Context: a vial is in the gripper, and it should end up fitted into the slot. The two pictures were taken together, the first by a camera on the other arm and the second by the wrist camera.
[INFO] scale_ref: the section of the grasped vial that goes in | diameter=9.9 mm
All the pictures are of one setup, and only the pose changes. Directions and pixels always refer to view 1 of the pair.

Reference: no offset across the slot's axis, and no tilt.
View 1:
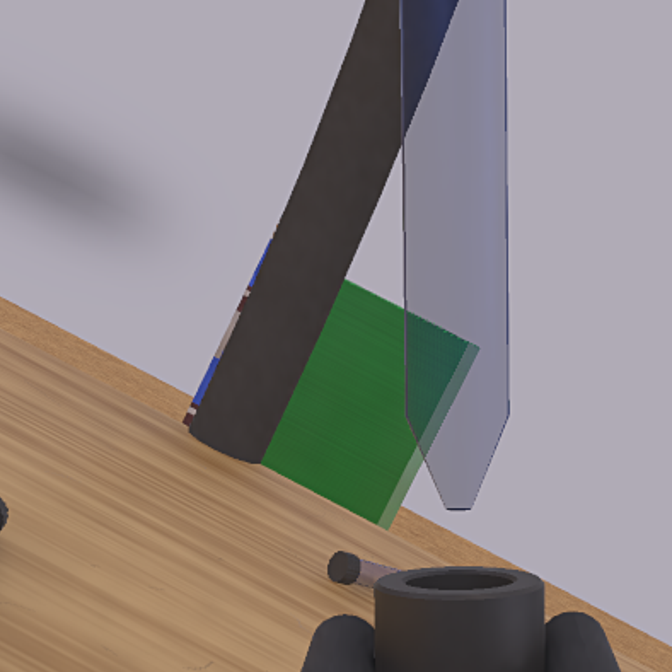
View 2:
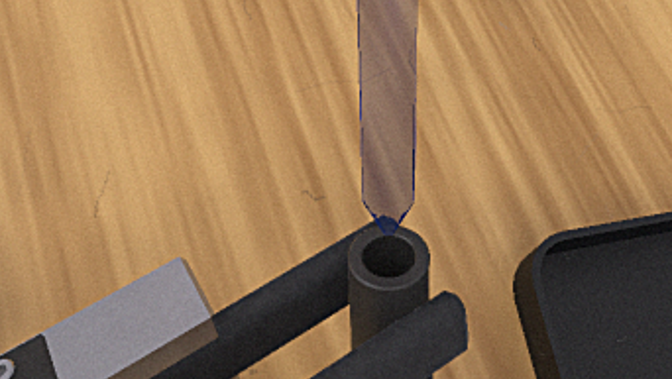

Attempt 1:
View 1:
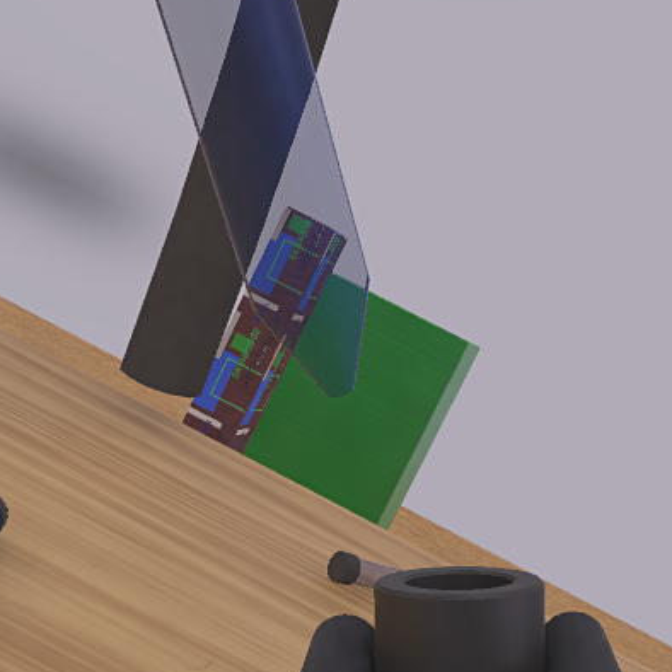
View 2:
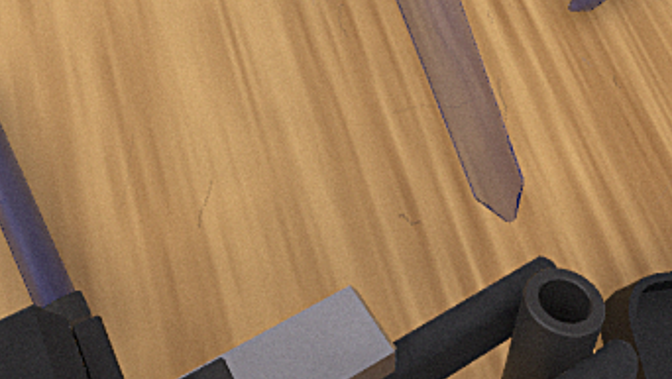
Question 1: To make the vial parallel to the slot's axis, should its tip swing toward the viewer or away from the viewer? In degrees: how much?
toward, 21°
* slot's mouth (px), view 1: (459, 579)
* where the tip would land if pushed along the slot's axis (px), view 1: (343, 600)
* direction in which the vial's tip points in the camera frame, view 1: [0.22, 0.89, 0.40]

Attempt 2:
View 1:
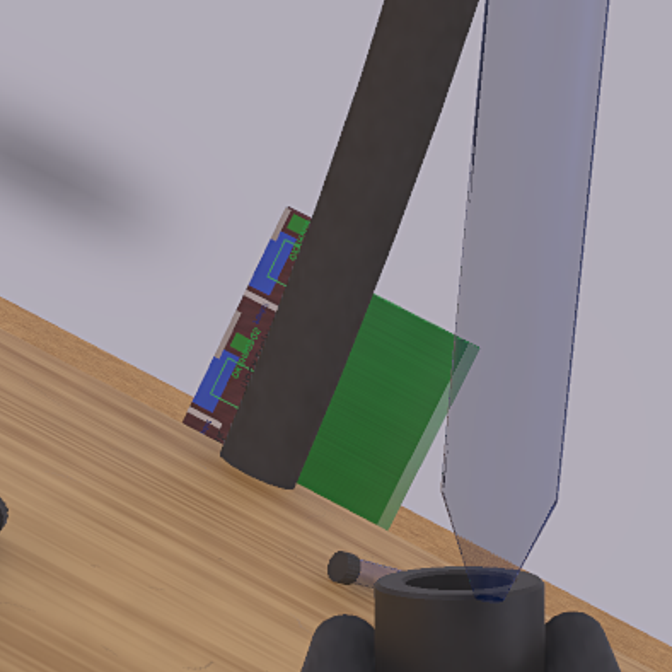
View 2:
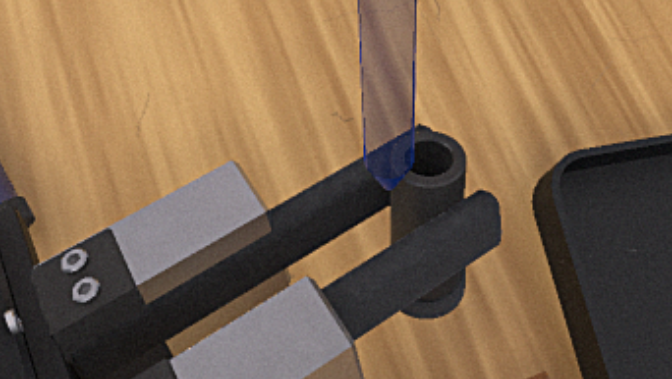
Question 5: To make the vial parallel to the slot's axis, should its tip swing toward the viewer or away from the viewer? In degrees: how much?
toward, 4°
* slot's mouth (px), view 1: (459, 579)
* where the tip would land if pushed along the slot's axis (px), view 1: (489, 602)
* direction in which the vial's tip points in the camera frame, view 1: [-0.09, 0.99, 0.11]

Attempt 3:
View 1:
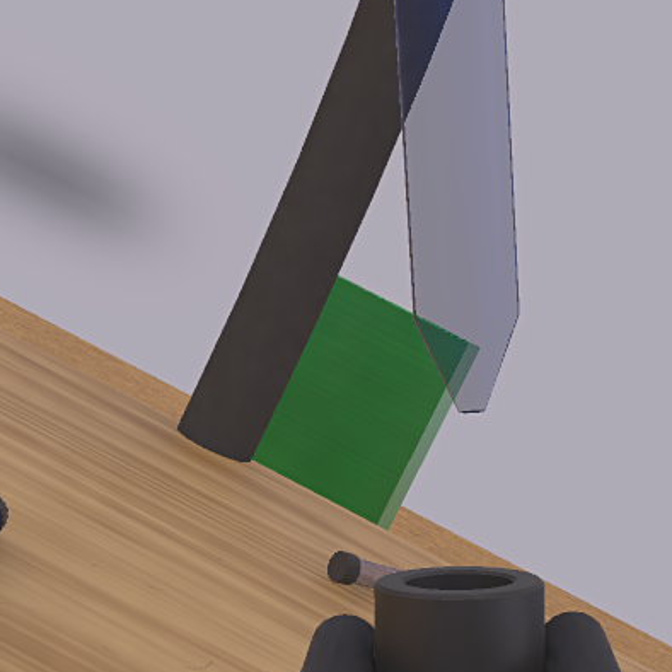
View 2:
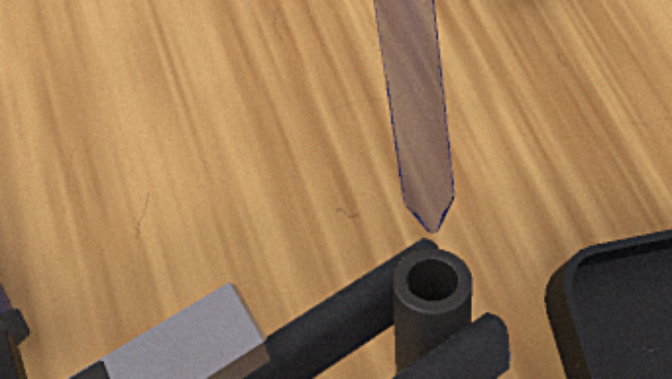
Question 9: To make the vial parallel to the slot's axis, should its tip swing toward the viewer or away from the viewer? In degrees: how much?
toward, 4°
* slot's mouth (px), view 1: (459, 579)
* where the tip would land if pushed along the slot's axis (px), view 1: (473, 580)
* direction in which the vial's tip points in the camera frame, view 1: [0.06, 0.99, 0.13]

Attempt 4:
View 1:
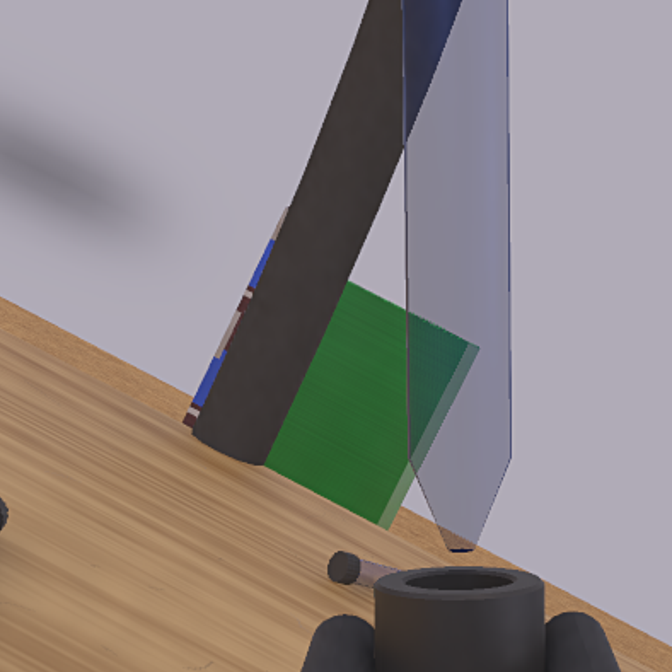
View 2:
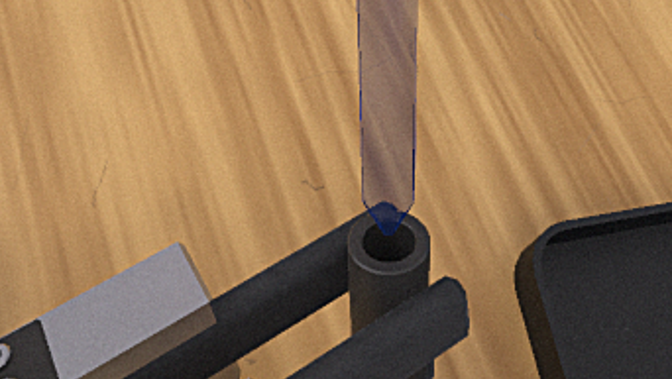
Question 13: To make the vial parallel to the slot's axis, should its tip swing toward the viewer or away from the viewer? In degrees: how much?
0°
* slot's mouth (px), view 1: (459, 579)
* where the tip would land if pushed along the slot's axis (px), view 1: (461, 579)
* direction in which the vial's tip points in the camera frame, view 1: [0.01, 1.00, 0.05]
